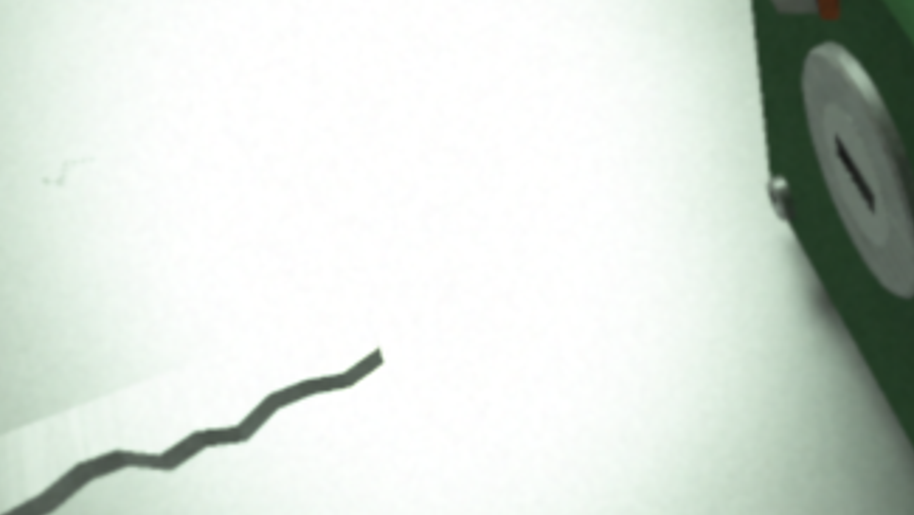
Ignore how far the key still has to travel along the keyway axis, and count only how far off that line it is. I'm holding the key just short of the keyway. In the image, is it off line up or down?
up
